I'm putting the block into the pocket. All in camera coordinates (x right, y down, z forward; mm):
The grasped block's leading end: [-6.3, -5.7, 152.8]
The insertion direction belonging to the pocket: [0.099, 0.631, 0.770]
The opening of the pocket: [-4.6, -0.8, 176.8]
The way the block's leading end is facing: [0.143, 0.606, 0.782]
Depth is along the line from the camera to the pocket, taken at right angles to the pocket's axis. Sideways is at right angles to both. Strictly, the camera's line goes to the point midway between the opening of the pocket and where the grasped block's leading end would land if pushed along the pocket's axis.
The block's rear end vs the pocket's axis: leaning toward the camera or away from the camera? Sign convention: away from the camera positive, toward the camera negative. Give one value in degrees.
-1

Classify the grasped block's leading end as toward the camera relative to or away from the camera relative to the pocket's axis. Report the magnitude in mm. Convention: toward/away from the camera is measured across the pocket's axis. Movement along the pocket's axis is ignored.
11.3 mm toward

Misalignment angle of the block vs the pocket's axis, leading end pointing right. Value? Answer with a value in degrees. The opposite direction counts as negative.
3
